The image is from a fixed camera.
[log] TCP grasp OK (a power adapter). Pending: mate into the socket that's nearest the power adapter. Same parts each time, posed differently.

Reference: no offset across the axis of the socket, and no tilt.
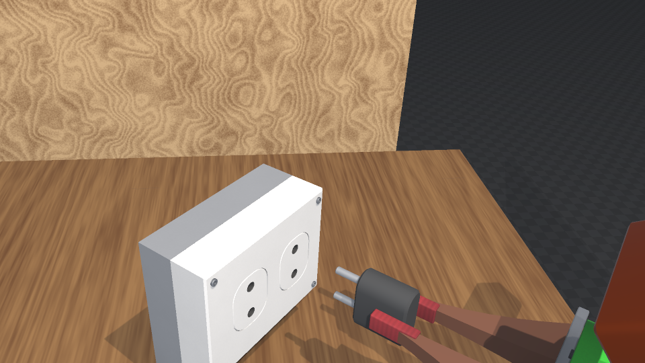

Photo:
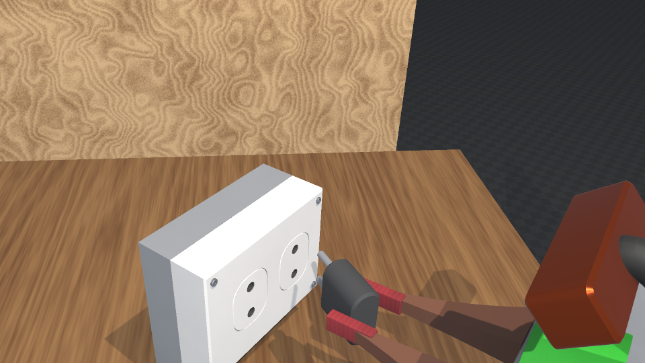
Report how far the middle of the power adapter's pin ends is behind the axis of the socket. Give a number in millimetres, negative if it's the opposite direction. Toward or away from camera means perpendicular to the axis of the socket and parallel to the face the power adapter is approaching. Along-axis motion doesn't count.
-4
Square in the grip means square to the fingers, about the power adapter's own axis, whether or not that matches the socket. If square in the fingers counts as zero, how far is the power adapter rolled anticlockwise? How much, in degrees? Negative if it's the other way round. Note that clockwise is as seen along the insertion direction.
0
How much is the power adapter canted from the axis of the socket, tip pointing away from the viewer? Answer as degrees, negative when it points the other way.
19
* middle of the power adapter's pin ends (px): (319, 265)
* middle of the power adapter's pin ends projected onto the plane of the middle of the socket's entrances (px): (294, 254)
